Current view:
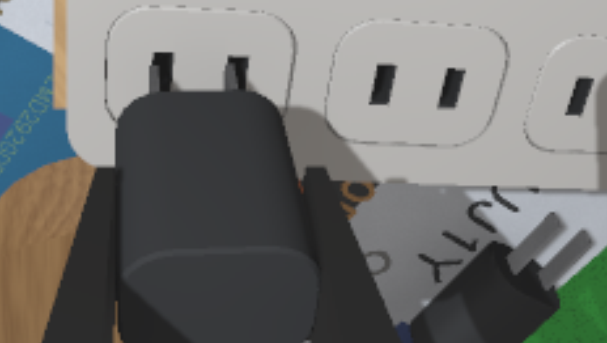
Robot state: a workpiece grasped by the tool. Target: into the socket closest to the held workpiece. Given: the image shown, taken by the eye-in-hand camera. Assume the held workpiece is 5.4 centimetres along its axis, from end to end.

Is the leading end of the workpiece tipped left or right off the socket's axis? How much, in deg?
Left, 2°
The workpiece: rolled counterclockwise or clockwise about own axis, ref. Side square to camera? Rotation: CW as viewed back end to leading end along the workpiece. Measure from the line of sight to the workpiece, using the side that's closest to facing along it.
Clockwise
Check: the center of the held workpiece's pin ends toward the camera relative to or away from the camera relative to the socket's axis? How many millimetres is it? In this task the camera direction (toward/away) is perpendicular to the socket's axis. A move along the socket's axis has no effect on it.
Away, 0.6 mm
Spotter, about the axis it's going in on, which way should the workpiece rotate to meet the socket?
Clockwise
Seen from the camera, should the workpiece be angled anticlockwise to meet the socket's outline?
No
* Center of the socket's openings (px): (199, 75)
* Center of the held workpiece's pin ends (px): (191, 79)
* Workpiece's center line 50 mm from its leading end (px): (216, 288)
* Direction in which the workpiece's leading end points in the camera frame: [-0.04, -0.57, 0.82]
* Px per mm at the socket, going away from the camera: 5.0
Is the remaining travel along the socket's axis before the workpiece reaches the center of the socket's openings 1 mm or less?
Yes
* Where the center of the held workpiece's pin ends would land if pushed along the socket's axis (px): (190, 78)
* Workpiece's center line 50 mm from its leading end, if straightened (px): (199, 288)
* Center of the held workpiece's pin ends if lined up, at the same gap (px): (199, 76)
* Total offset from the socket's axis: 1.6 mm
